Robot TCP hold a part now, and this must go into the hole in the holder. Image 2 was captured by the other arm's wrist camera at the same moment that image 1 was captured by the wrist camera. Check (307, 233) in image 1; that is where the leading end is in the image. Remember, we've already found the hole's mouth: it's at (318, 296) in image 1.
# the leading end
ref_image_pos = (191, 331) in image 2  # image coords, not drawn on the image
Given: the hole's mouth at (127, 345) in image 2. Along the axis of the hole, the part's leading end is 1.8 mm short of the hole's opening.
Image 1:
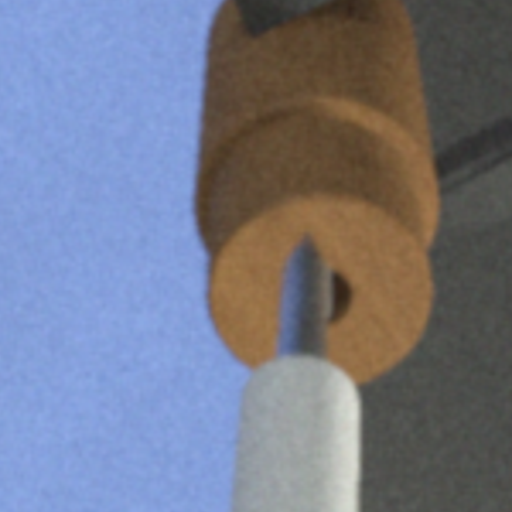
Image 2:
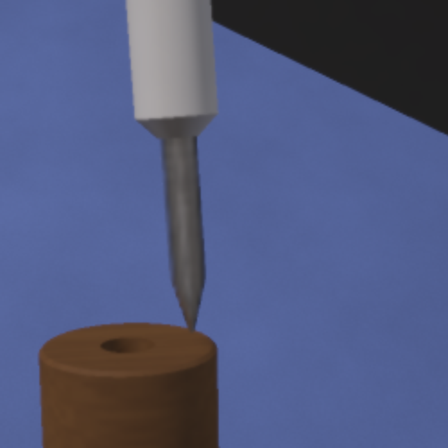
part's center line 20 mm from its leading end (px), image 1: (299, 400)
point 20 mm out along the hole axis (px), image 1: (323, 449)
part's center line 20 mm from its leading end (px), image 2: (176, 120)
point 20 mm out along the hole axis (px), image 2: (121, 139)
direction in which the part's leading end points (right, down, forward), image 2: [0.07, 0.99, 0.10]
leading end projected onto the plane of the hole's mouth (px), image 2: (192, 349)
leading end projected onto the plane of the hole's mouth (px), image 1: (307, 222)
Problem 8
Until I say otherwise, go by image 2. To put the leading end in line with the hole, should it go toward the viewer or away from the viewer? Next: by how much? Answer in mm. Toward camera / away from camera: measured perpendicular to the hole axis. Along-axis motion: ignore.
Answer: 2.0 mm away
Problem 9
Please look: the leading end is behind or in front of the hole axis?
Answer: in front
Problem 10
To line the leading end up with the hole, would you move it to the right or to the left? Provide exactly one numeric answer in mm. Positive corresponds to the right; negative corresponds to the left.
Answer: -6.2
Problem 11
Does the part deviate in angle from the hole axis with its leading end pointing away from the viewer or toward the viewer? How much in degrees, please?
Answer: 4° toward
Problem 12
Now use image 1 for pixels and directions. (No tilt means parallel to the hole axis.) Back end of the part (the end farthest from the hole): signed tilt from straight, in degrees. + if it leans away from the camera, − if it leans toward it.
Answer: 4°
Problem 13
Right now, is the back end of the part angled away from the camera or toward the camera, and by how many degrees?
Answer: Away from the camera, 4 degrees
